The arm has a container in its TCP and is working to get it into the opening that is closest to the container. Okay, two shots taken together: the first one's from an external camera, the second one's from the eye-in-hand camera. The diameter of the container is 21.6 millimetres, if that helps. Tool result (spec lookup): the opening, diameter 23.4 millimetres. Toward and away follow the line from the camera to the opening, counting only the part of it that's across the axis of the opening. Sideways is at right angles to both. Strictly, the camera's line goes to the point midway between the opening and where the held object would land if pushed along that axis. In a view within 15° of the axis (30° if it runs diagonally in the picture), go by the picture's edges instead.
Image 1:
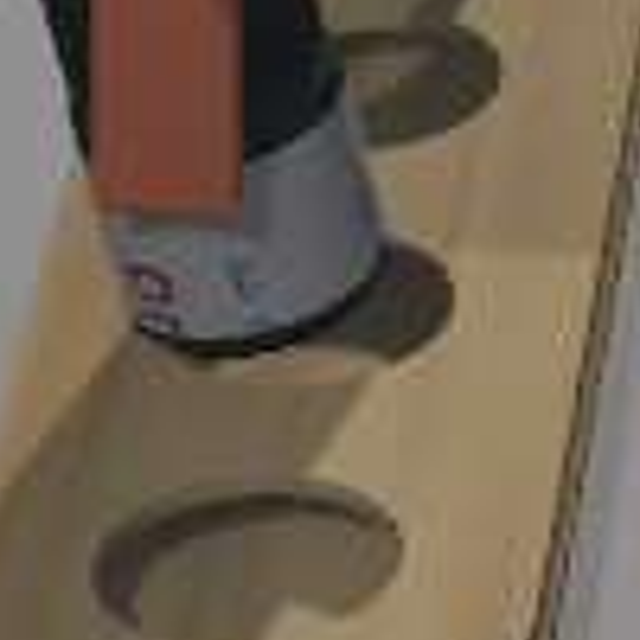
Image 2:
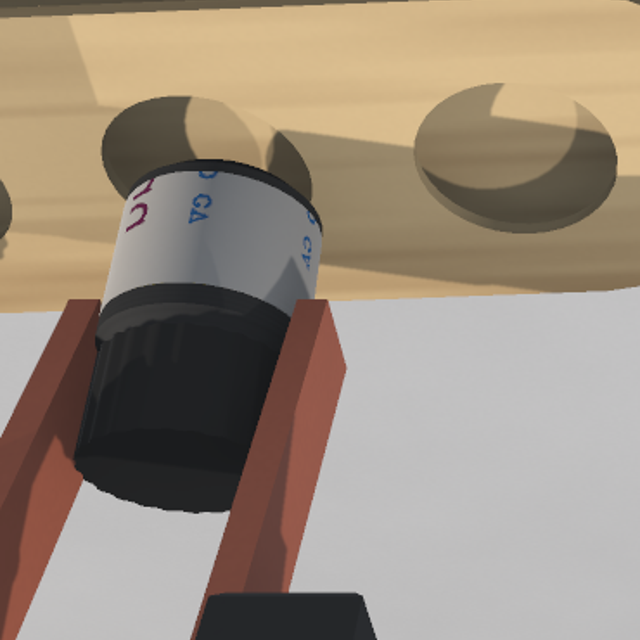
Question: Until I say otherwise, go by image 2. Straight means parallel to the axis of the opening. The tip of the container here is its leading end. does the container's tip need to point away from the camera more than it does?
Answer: yes
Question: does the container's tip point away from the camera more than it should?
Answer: no
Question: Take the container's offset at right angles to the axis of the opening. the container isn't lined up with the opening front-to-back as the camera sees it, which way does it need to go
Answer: forward, toward the camera
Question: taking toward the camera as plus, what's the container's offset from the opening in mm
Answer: -1.7 mm
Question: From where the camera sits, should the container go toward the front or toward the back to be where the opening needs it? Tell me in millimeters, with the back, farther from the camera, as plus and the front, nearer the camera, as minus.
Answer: -1.7 mm
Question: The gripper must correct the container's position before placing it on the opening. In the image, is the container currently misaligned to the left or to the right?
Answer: To the right
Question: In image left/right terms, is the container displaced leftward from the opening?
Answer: No
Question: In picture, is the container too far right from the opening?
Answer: Yes
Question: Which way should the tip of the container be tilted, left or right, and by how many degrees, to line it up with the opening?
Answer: Right, 5 degrees
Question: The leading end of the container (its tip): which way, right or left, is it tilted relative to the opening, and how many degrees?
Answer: Left, 5°
